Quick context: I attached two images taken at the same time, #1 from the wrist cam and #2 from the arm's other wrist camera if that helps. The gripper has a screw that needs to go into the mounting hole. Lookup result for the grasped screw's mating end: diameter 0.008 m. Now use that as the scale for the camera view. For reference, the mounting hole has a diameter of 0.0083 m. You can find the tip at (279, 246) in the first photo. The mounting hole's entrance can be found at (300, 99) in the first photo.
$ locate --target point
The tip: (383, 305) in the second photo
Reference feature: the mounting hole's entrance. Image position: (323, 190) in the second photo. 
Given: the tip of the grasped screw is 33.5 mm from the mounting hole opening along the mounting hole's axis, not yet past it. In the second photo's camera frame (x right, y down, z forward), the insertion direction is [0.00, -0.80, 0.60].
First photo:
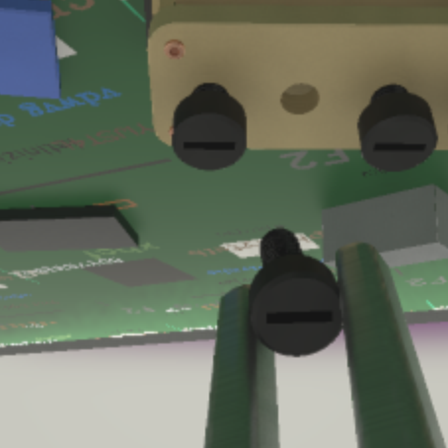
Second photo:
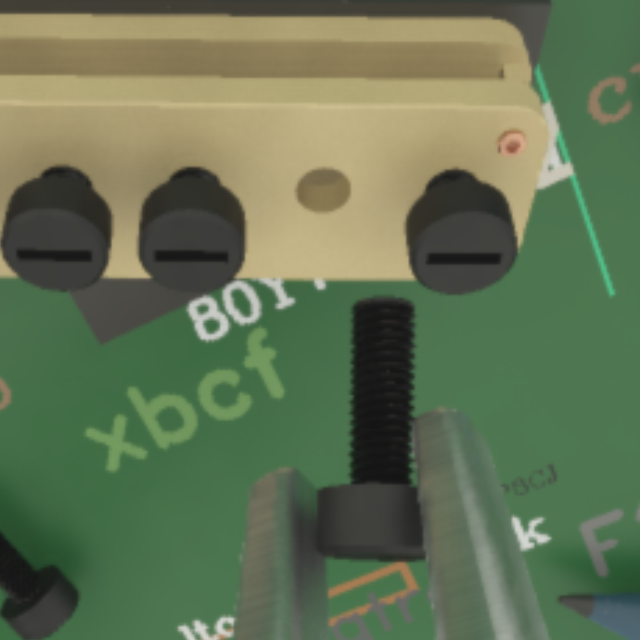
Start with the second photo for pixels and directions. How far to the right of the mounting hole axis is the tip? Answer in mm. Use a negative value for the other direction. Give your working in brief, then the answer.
Tip at (383, 305), mounting hole at (323, 190)
Gap along the axis ≈ 33.5 mm
Pushed straight in, it lands at (365, 140)
Its miss has a component of 46.3 px to the right
Scale that way ≈ 6.93 px/mm
Offset = 46.3 / 6.93 = 6.7 mm
Final answer: 6.7

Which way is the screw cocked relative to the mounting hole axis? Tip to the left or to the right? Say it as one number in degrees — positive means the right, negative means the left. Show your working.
Tip at (383, 305)
30 mm back along its center line: (379, 549)
If it were straight, that would be at (405, 505)
The difference has a component of 27.3 px to the left
At about 9.0 px/mm, that's 27.3 / 9.0 = 3.0 mm
Its back end leans asin(3.0 / 30) = 6° that way, so its tip points to the right
Final answer: 6

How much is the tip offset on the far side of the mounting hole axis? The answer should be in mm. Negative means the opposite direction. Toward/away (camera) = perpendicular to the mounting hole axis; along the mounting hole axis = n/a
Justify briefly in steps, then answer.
The second photo: tip at (383, 305), mounting hole at (323, 190)
The first photo: tip at (279, 246), mounting hole at (300, 99)
Let g be the gap along the axis, d the offset away from the second photo's camera, and s the offset to the right in the second photo
s ≈ 6.7 mm
In the second photo it looks 14.2 mm out along the axis: 0.62 g + 0.79 d - 0.03 s = 14.2
In the first photo it looks 27.1 mm out along the axis: 0.63 g - 0.78 d - 0.02 s = 27.1
Solving: g = 33.4 mm, d = -8.0 mm
Final answer: -8.0

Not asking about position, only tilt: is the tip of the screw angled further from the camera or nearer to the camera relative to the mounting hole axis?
nearer
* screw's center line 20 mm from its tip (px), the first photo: (291, 288)
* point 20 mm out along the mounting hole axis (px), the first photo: (306, 164)
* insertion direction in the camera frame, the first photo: [0.00, -0.80, 0.60]
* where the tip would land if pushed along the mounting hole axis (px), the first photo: (271, 131)

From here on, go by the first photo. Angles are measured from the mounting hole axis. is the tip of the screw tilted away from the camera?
yes

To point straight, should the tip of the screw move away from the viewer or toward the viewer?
toward
